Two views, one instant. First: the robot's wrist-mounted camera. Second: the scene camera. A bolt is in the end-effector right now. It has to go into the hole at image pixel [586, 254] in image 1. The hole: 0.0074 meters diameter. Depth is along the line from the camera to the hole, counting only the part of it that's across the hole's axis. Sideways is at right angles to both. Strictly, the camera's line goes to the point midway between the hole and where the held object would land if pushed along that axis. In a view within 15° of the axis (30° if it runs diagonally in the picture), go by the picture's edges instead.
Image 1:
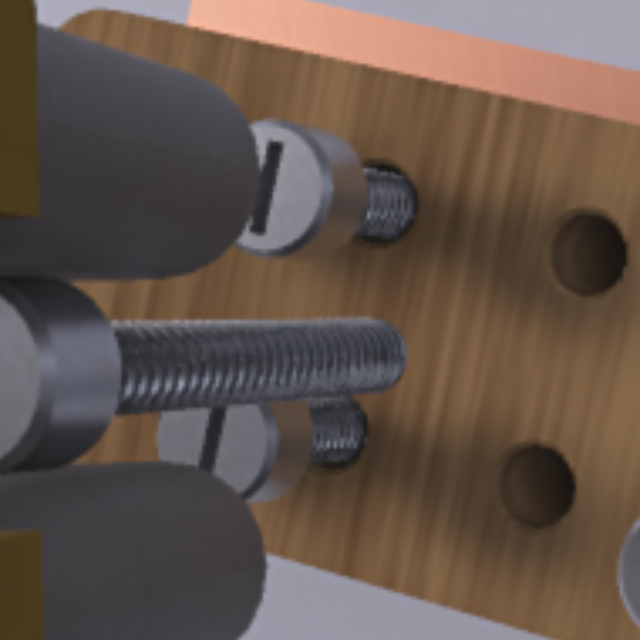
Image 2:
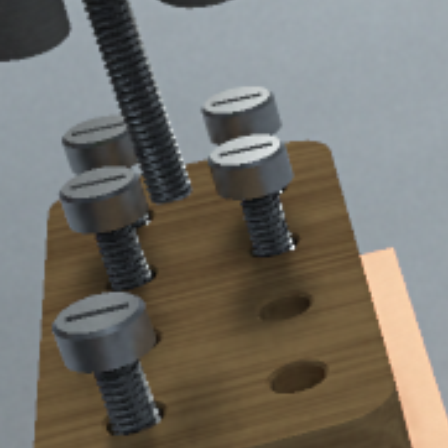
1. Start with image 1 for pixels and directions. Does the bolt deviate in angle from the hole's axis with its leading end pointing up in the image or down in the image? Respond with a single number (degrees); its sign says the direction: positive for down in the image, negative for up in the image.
-1
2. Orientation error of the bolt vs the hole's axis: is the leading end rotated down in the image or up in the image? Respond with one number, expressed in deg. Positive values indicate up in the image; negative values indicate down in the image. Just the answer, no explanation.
1
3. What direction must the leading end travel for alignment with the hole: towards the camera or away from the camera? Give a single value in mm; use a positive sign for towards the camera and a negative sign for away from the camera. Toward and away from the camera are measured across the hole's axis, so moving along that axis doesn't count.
9
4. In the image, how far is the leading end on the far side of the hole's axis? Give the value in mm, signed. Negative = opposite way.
9
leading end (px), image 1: (376, 355)
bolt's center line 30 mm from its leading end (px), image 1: (100, 369)
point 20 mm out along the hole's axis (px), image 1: (471, 241)
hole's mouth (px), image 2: (284, 305)
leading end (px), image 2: (171, 195)
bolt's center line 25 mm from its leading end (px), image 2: (115, 29)
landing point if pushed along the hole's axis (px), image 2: (204, 301)
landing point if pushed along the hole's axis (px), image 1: (484, 353)
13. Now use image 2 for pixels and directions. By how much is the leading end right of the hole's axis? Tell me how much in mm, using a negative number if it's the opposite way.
-10
